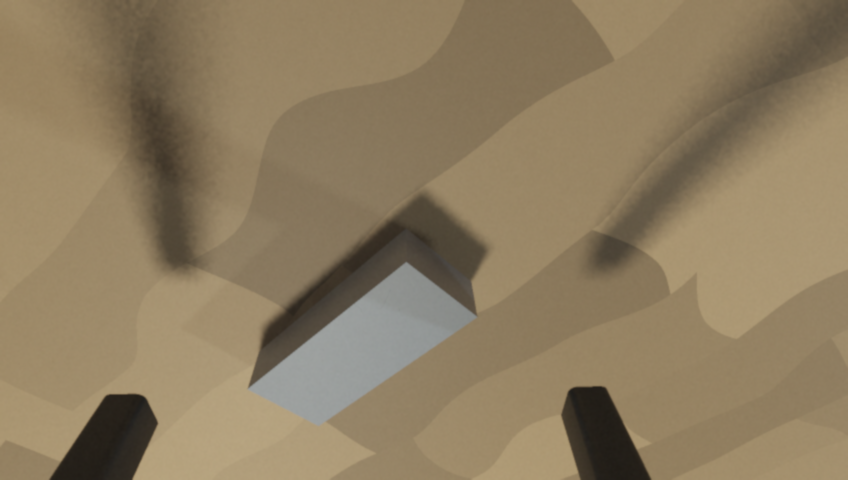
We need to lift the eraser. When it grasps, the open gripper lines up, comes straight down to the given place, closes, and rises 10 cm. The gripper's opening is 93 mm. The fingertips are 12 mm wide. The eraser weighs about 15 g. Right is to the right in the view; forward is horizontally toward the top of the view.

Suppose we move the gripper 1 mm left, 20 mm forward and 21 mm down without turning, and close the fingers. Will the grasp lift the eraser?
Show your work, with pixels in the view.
Open fingertips: (157, 281) and (551, 278)
Their height above the table: 7 mm
Way in: clear.
The fingers overlap it by 6 mm from their tips.
They meet a corner or a slope.
That's too steep for friction to hold.
Answer: No.
